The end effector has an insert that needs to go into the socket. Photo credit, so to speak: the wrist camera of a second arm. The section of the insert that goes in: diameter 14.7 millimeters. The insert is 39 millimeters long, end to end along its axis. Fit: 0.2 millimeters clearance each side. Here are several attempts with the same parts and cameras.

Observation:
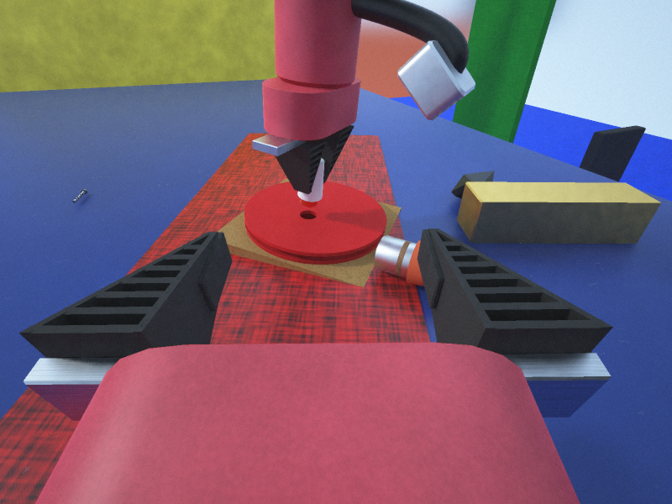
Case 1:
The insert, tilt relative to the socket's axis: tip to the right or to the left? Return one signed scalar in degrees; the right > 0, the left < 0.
-4.5
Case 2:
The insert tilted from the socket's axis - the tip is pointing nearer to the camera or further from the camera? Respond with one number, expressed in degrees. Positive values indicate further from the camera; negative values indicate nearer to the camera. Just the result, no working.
4.5
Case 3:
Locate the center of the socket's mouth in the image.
[308, 214]
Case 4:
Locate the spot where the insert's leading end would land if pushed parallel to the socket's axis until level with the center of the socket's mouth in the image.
[308, 214]

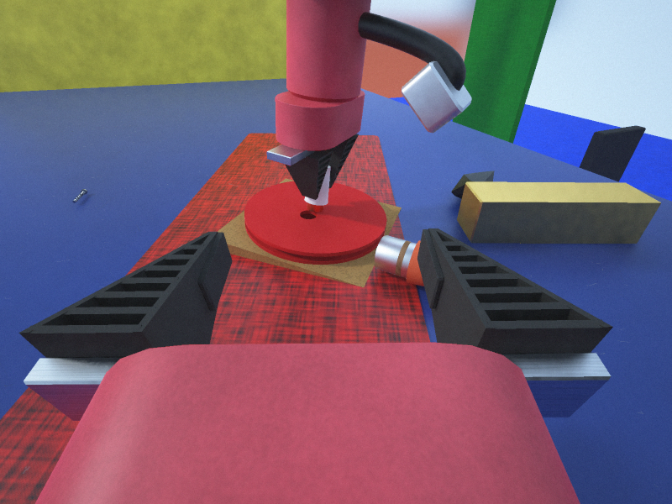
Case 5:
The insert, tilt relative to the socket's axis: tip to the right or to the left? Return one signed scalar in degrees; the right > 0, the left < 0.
-5.2
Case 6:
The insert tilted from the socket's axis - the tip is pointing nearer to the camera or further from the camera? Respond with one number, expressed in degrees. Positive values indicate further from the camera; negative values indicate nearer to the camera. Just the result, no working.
-8.8
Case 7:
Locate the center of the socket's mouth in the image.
[308, 214]
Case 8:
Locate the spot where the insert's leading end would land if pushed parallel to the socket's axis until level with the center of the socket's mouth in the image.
[314, 210]

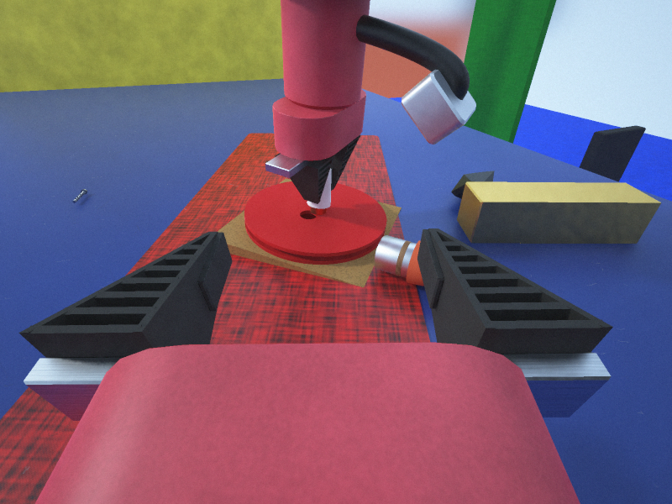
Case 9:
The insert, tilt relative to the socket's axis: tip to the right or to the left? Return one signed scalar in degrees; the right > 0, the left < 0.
-1.8
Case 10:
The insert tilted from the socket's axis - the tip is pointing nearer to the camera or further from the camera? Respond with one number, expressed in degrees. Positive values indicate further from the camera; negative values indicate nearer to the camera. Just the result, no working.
-4.6
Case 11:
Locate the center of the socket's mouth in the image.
[308, 214]
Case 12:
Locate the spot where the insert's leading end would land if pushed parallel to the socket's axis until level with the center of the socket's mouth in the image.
[318, 212]

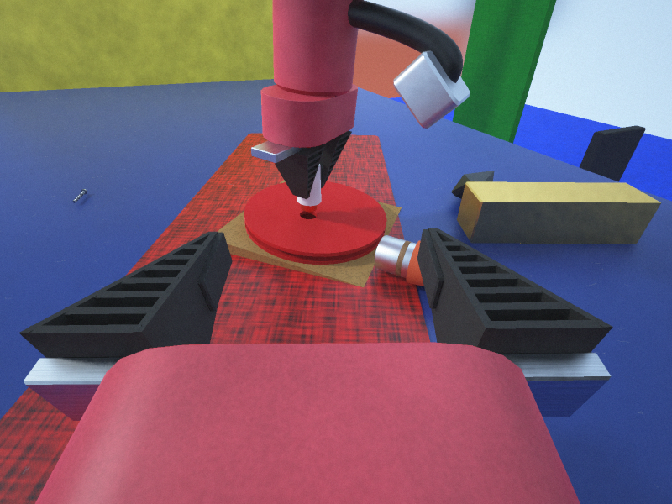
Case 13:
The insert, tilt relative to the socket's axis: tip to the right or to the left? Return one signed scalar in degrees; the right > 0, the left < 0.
0.0
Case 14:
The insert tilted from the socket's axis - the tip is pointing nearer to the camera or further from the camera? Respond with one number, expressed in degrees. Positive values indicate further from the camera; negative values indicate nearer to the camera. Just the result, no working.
0.0
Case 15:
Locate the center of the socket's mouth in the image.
[308, 214]
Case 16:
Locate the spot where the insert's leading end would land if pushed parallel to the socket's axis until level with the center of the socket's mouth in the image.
[308, 214]
